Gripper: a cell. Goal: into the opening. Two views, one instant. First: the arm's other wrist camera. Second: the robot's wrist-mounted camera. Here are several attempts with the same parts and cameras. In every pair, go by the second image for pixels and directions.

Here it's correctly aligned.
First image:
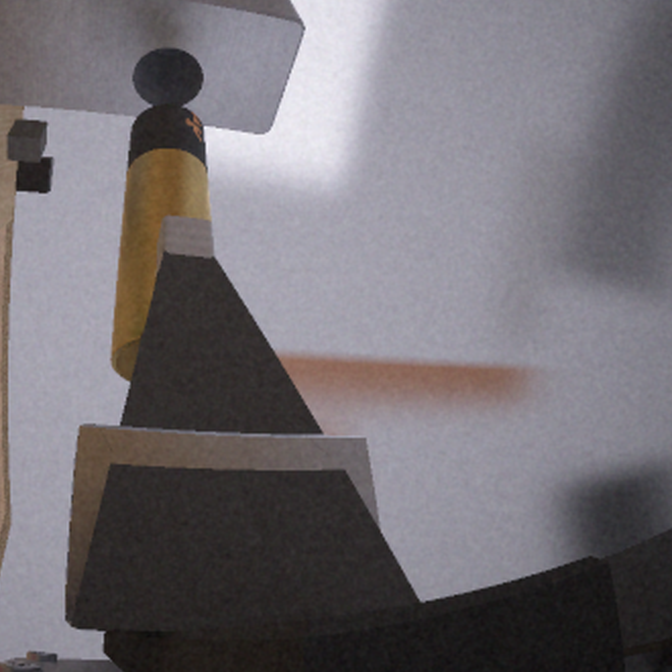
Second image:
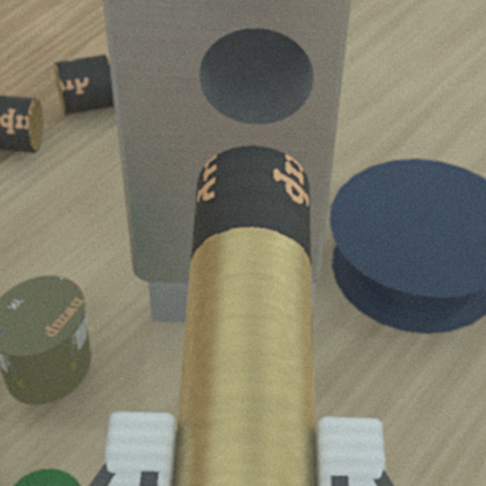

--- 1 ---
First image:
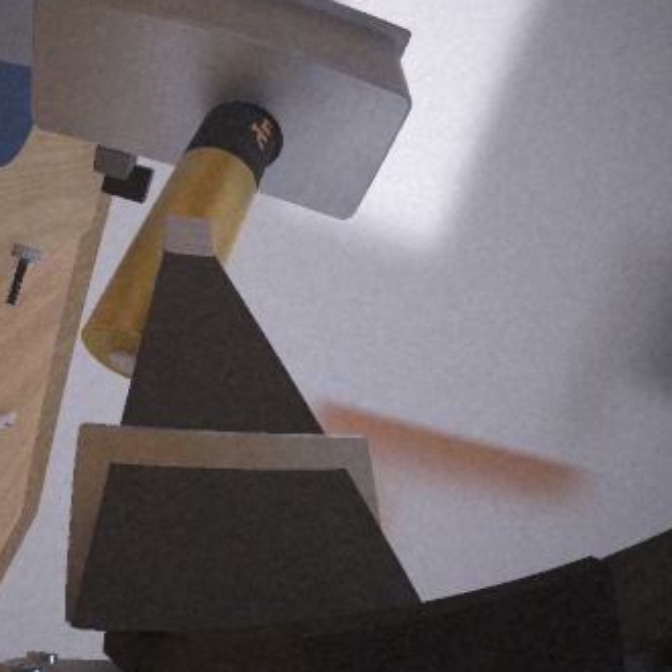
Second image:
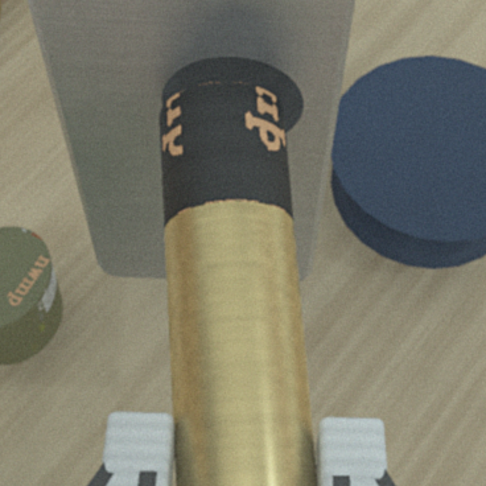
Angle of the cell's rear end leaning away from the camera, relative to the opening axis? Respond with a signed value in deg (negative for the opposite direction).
6
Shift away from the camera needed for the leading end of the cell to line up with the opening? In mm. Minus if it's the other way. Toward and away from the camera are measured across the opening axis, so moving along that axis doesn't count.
-1
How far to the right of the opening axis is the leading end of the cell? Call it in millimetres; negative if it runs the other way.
-2
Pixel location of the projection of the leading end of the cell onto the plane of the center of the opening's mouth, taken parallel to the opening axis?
(222, 108)

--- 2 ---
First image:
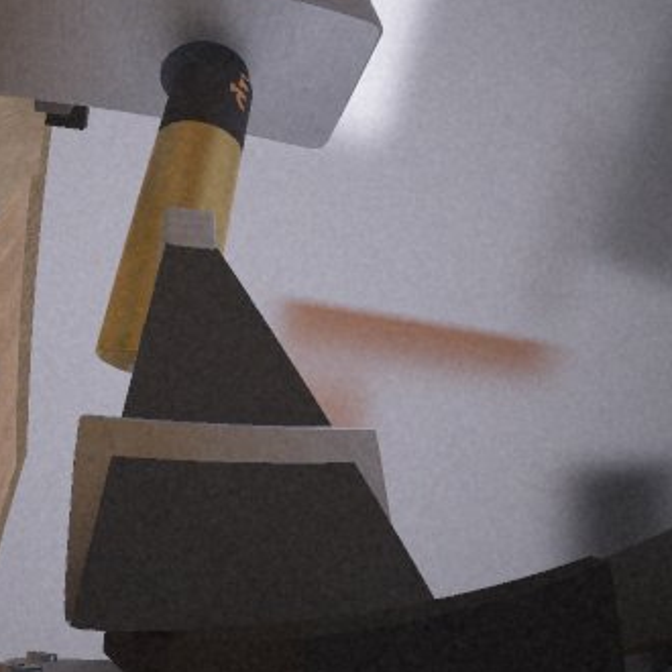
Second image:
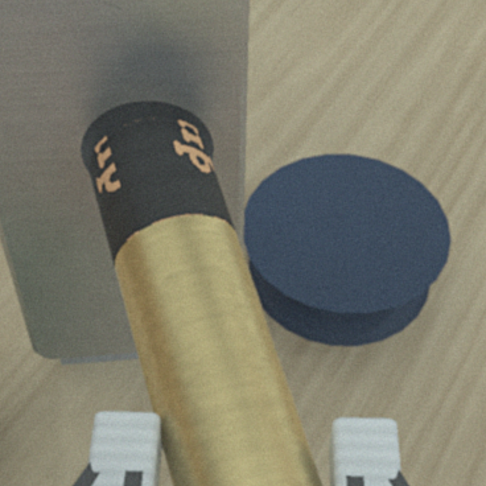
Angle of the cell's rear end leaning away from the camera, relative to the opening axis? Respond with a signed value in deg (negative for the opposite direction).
5
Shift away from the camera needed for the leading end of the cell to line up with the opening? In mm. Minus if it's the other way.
2
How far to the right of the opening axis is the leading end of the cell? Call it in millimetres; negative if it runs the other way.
0
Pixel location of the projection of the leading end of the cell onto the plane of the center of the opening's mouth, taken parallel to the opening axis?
(146, 141)

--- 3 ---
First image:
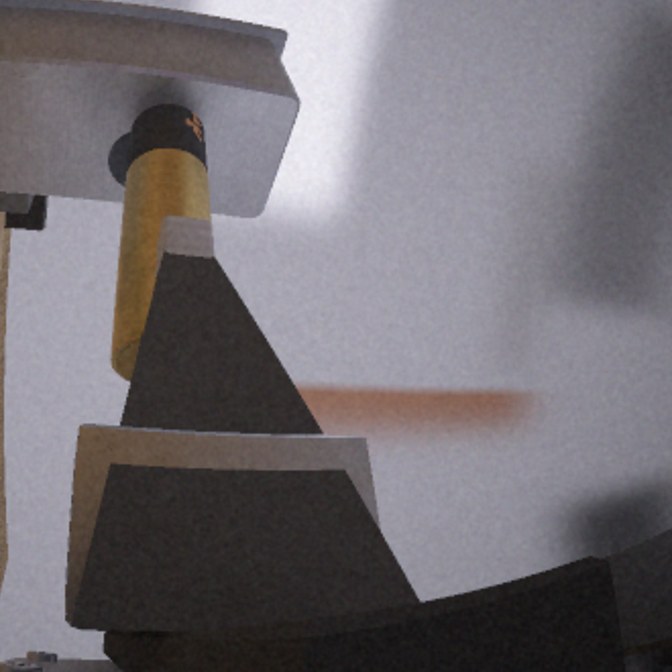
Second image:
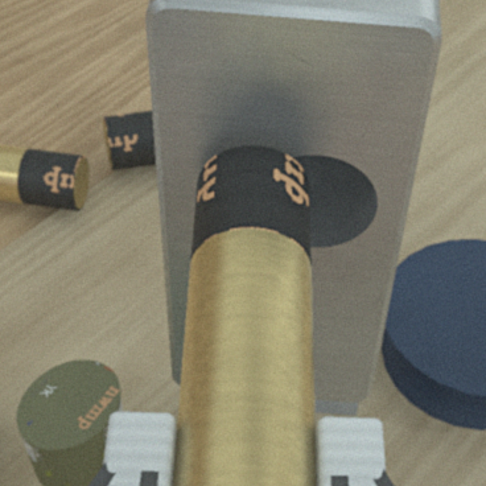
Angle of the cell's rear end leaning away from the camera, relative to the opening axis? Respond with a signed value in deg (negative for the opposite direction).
0
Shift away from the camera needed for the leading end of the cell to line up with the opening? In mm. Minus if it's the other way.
3
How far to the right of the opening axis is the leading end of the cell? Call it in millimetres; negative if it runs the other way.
-10
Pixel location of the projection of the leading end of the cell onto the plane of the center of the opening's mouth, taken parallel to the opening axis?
(254, 181)
